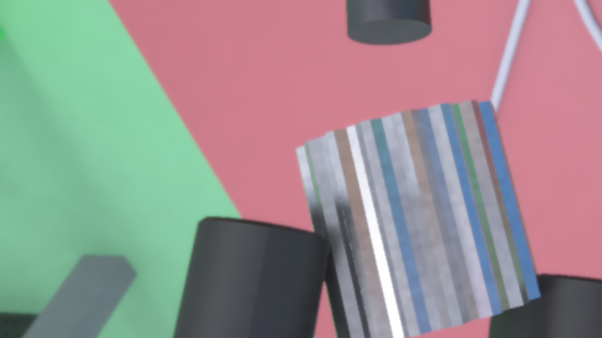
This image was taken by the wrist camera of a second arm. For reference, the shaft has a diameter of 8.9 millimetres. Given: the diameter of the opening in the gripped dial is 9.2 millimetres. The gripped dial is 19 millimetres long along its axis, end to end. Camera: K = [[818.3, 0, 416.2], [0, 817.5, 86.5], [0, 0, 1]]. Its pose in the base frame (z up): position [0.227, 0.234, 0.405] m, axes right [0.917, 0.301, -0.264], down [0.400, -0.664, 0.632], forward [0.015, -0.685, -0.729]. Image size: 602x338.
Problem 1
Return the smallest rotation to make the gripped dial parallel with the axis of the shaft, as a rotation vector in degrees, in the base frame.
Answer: [-2, -9, -4]
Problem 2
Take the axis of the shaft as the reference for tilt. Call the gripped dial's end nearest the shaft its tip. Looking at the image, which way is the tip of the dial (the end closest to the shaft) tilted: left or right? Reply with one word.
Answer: left
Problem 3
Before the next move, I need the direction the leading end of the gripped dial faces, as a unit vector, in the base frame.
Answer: [-0.60, 0.45, -0.67]
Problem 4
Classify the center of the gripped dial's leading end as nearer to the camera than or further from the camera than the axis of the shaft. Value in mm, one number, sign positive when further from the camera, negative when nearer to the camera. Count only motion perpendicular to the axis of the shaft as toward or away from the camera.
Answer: -0.1
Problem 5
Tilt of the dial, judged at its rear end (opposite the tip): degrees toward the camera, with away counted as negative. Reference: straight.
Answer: -3.5°
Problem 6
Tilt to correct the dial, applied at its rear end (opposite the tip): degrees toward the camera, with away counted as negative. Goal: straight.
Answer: 3.5°
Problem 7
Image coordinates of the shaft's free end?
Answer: (389, 32)
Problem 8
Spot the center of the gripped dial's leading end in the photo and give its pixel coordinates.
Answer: (395, 128)
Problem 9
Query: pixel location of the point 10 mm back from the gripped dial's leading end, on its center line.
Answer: (418, 225)
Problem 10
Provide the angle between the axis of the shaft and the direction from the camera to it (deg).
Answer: 72.2°
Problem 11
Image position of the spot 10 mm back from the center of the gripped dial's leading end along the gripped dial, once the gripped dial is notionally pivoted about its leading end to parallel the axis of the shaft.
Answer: (401, 227)
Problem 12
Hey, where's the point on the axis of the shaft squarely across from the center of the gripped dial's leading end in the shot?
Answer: (395, 128)
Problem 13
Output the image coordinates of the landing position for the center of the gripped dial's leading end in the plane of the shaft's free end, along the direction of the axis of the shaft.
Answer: (389, 32)
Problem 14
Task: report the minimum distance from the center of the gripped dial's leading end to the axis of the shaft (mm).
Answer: 0.1 mm
